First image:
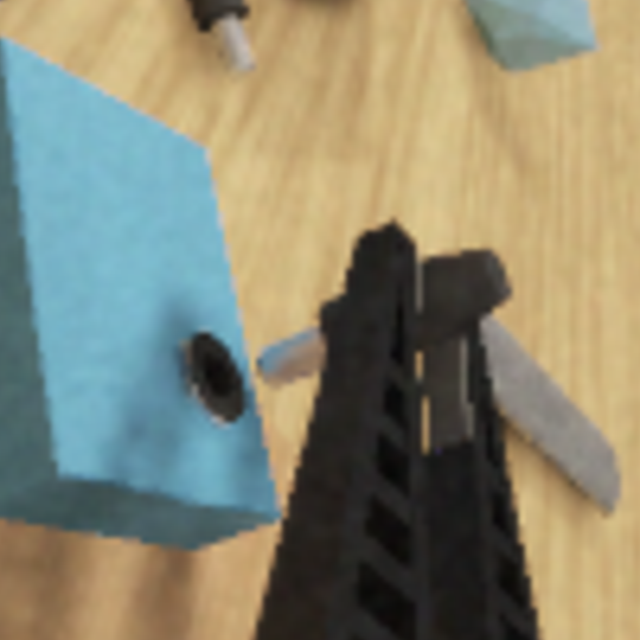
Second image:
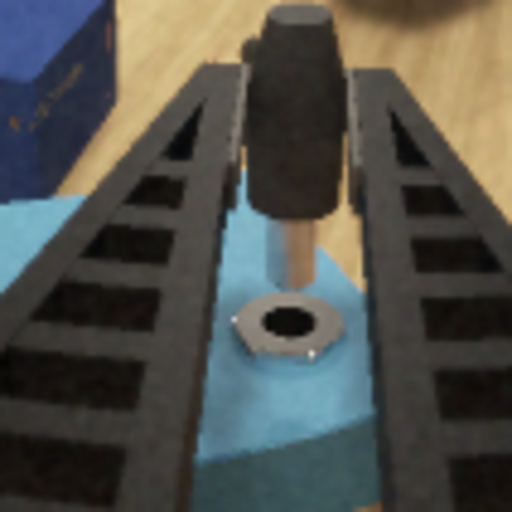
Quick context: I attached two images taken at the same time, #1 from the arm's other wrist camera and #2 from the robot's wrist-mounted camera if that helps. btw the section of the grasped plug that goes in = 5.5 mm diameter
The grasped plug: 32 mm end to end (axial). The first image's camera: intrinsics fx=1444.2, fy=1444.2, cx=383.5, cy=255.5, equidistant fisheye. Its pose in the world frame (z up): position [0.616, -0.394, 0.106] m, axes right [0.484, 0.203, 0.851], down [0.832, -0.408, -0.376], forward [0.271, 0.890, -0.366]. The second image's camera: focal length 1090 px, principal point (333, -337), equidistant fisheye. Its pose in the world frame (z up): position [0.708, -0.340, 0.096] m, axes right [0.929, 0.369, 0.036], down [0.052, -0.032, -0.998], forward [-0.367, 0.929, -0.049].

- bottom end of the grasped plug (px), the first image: (265, 370)
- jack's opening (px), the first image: (217, 376)
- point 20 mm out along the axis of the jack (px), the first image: (350, 320)
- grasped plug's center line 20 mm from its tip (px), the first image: (405, 312)
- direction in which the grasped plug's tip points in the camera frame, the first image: [-0.85, 0.37, 0.37]
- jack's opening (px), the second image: (289, 322)
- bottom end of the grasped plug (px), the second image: (290, 281)
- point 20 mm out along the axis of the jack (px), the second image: (293, 176)
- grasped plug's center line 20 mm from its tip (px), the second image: (295, 123)
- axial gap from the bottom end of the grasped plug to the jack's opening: 7.7 mm
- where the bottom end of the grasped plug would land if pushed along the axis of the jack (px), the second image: (289, 334)
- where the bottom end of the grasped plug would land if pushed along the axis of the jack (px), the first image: (215, 391)
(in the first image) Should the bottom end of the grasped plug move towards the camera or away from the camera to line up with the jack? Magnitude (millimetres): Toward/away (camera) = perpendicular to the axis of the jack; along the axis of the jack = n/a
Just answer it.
1.7 mm away
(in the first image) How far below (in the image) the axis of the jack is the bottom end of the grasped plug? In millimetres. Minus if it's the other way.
1.6
